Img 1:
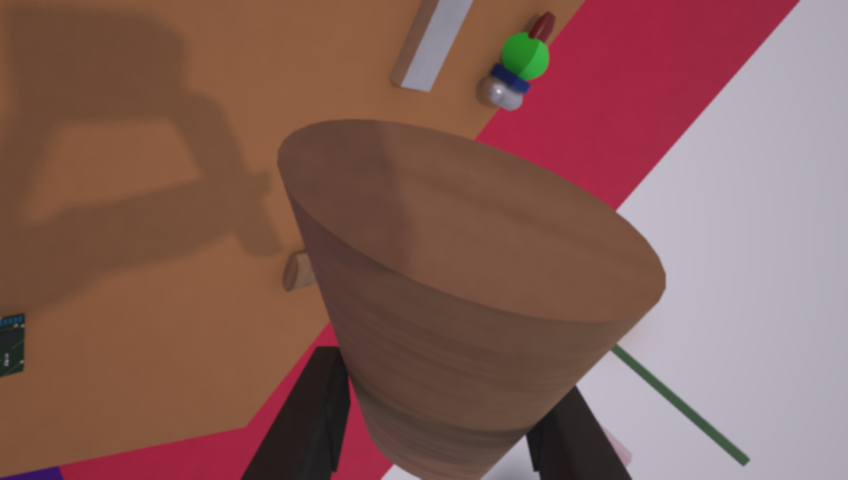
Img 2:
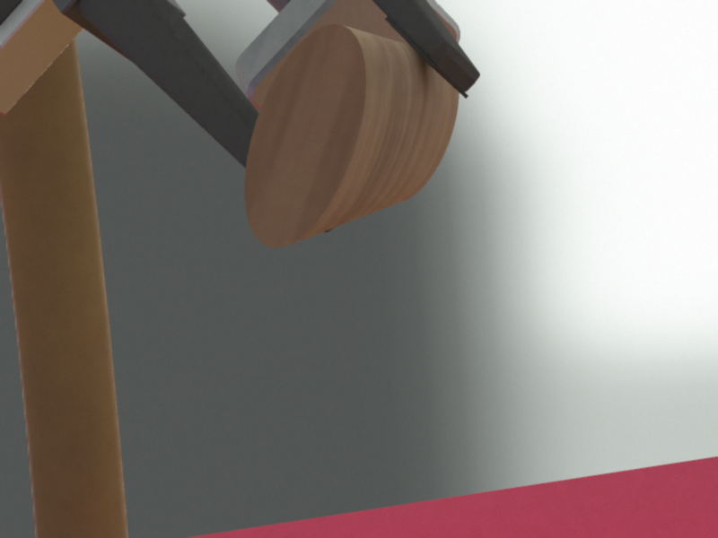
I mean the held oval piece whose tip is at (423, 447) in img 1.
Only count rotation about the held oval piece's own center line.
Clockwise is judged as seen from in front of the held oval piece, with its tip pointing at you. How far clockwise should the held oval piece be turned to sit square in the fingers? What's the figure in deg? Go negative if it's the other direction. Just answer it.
25

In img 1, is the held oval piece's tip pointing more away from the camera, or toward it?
Away

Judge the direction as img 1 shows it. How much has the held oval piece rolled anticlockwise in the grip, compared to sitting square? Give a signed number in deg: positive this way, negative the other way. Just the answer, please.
-25

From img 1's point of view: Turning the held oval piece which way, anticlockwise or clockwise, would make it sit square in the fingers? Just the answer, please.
Anticlockwise
